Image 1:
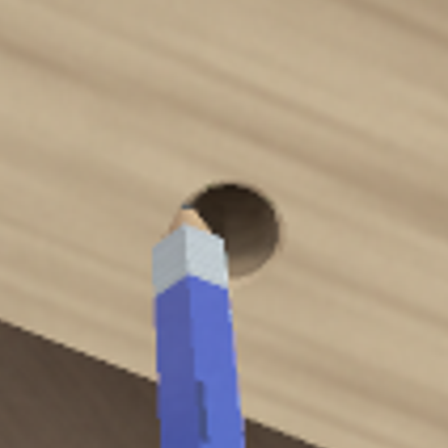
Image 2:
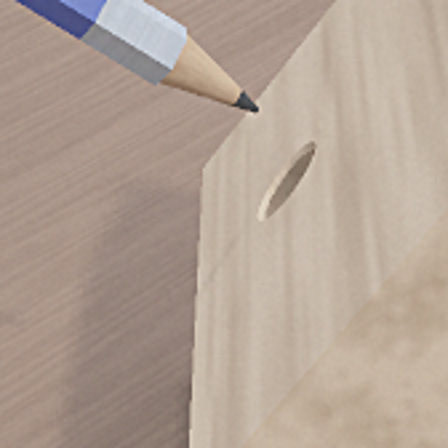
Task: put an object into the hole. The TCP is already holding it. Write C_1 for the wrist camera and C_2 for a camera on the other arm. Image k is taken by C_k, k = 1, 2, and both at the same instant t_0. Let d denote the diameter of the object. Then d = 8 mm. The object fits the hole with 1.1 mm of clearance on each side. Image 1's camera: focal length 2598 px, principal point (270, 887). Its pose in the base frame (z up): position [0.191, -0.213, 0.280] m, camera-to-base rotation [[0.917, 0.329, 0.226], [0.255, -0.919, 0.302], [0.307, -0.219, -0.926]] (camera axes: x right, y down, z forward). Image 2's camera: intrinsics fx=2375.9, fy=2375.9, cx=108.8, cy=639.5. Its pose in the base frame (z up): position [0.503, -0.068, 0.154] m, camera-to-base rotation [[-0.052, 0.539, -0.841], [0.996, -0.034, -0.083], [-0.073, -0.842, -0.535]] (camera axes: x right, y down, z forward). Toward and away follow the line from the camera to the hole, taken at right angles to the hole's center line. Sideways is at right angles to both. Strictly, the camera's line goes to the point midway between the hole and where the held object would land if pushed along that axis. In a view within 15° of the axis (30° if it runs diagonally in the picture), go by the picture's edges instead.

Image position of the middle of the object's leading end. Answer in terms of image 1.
(185, 206)
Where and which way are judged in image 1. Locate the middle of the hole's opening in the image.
(230, 234)
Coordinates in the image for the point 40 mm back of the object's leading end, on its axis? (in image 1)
(199, 394)
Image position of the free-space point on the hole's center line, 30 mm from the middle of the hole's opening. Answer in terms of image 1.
(226, 345)
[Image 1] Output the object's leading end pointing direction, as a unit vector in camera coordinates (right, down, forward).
[-0.06, -0.63, 0.78]
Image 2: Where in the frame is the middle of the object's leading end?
(257, 110)
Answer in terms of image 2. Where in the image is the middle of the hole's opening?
(286, 181)
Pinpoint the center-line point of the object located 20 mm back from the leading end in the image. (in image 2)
(122, 27)
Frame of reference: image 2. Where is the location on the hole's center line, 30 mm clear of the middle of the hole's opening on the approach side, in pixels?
(88, 39)
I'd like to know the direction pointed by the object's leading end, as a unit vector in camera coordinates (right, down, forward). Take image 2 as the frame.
[0.84, 0.43, 0.32]
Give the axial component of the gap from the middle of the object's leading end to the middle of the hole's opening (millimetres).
7.0 mm
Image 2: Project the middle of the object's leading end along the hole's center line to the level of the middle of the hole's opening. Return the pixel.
(302, 142)
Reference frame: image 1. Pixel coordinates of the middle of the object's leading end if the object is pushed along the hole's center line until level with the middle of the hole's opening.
(187, 183)
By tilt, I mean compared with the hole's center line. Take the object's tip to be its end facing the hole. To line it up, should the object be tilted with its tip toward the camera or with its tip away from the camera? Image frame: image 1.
Tilt it 4° with its tip away from the camera.
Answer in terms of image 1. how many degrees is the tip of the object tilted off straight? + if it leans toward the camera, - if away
+4°
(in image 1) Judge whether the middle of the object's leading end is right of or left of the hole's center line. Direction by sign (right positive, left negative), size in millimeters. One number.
-4.7
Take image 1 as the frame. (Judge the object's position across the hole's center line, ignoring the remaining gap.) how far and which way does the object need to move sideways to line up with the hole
4.7 mm right
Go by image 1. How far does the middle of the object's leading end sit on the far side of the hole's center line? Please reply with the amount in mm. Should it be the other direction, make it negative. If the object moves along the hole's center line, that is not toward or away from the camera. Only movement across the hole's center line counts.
-5.2
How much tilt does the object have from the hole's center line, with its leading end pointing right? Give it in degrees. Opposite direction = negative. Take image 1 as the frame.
-3
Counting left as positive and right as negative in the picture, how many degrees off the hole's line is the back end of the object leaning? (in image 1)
-3°
